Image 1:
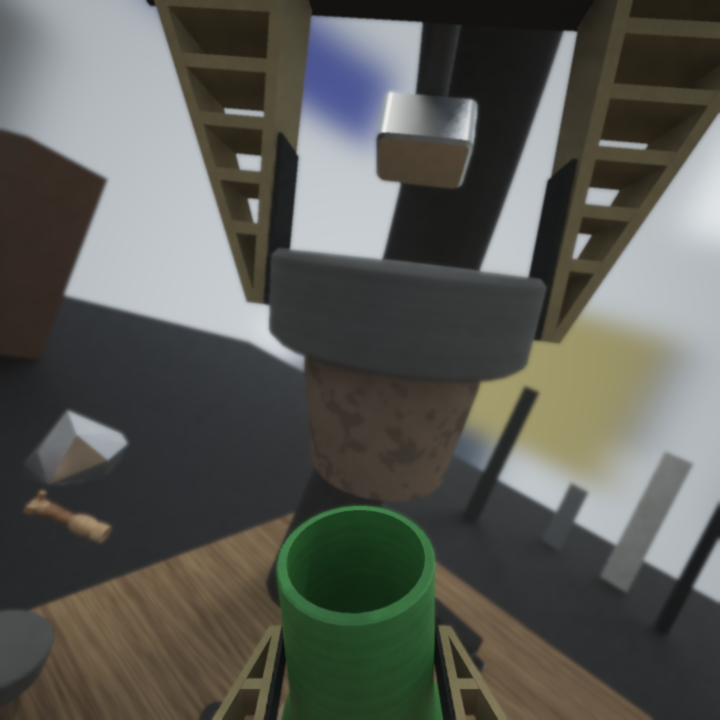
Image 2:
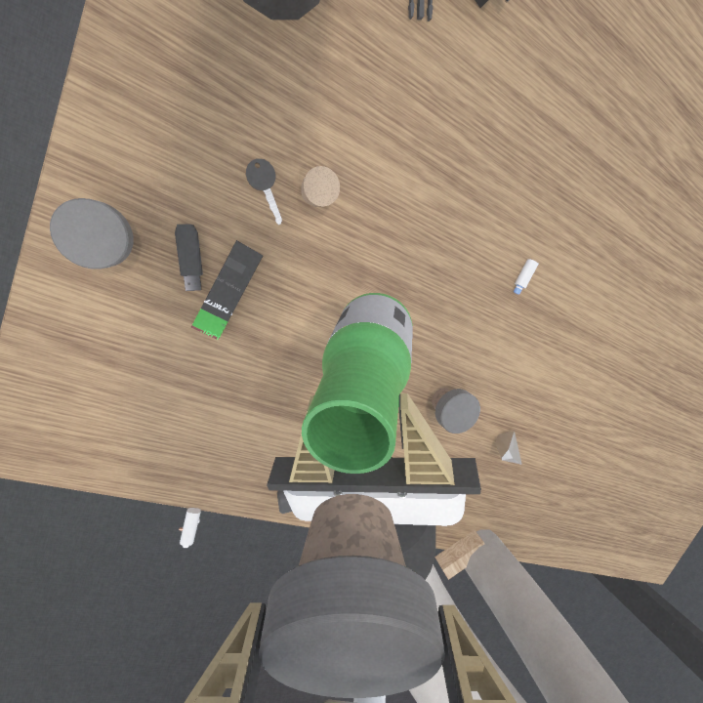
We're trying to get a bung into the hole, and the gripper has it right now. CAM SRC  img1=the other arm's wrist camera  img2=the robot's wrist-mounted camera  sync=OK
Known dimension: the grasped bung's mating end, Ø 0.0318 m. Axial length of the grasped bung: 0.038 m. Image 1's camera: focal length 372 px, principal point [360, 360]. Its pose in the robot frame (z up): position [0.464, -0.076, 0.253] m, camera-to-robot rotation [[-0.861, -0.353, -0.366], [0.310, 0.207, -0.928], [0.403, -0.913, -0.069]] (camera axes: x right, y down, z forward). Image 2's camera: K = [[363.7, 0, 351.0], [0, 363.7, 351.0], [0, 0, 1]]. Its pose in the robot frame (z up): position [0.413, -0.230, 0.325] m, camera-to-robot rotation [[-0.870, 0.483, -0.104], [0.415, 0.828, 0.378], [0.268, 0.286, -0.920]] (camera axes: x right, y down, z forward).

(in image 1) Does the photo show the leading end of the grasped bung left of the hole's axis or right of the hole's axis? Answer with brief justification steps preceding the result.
Leading end at [378, 458], hole at [355, 552]
Gap along the axis ≈ 28.8 mm
Pushed straight in, it lands at [381, 580]
Its miss has a component of 24.8 px right
Scale that way ≈ 4.4 px/mm
Offset = 24.8 / 4.4 = 5.6 mm
So: Right
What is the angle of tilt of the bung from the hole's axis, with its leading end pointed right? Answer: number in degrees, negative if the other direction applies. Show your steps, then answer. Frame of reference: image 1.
Leading end at [378, 458]
30 mm back along its center line: [399, 308]
If it were straight, that would be at [373, 306]
The difference has a component of 25.2 px right
At about 5.62 px/mm, that's 25.2 / 5.62 = 4.5 mm
Its tail end leans asin(4.5 / 30) = 9° that way, so its leading end points left
So: -9
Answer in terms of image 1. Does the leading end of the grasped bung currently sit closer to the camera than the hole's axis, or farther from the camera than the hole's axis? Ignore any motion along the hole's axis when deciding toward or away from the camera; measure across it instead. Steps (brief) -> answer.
Image 1: leading end at [378, 458], hole at [355, 552]
Image 2: leading end at [352, 520], hole at [347, 439]
Let g be the gap along the axis, d the offset away from image 1's camera, and s the offset to the right in image 1
s ≈ 5.6 mm
In image 1 it looks 16.2 mm out along the axis: 0.76 g + 0.65 d - 0.02 s = 16.2
In image 2 it looks 24.4 mm out along the axis: 0.69 g - 0.69 d - 0.23 s = 24.4
Solving: g = 28.7 mm, d = -8.5 mm
So: Closer
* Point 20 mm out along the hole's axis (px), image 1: [352, 476]
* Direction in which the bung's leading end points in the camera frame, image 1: [-0.11, 0.96, 0.27]
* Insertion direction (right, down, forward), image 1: [0.04, 0.97, 0.23]
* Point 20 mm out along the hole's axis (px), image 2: [337, 480]
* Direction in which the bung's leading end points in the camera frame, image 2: [0.01, -0.51, 0.86]
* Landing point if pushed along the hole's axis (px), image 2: [364, 456]
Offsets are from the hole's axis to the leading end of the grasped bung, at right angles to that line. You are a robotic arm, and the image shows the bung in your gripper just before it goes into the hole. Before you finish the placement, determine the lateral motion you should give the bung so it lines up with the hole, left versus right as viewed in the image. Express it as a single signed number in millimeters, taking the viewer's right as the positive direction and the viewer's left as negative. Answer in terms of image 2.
-7.8 mm
